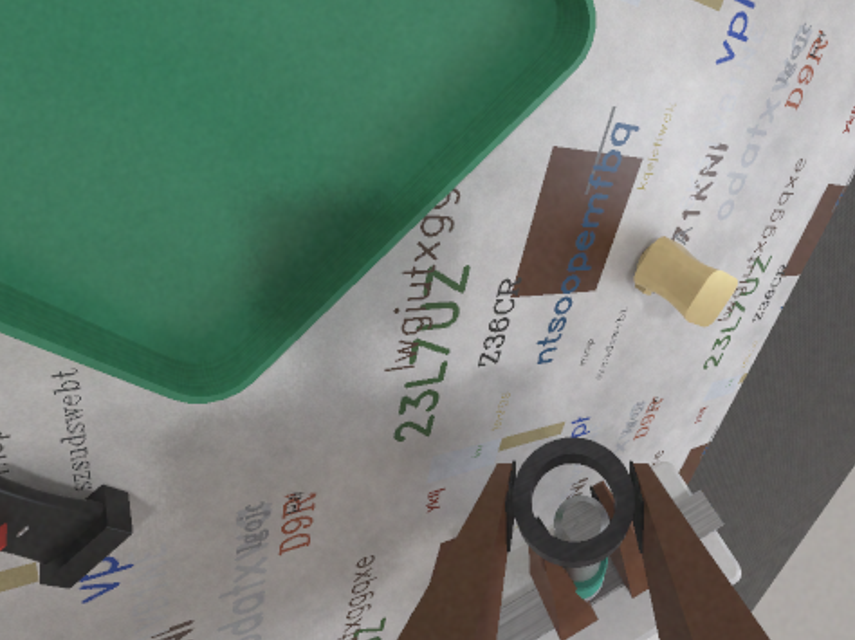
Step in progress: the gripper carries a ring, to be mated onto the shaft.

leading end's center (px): (572, 504)
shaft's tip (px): (581, 521)
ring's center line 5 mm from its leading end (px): (573, 498)
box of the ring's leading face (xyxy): [514, 448, 631, 567]
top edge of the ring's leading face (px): (571, 447)
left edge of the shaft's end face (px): (562, 521)
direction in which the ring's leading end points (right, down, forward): [0.02, 0.56, 0.83]

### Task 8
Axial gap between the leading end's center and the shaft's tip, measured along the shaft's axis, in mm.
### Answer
Unclear when looking along the axis: about 7 to 22 mm. A side view would settle it.
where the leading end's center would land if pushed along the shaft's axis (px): (572, 517)
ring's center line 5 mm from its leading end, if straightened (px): (573, 498)
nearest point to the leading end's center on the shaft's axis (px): (583, 508)

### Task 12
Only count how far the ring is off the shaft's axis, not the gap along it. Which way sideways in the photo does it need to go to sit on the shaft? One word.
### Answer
right

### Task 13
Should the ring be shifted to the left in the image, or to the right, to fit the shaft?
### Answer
It should be shifted to the right.

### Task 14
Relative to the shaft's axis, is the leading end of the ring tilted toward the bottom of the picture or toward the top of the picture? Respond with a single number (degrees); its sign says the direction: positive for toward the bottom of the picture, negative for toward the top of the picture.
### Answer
0
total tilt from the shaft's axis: 1°
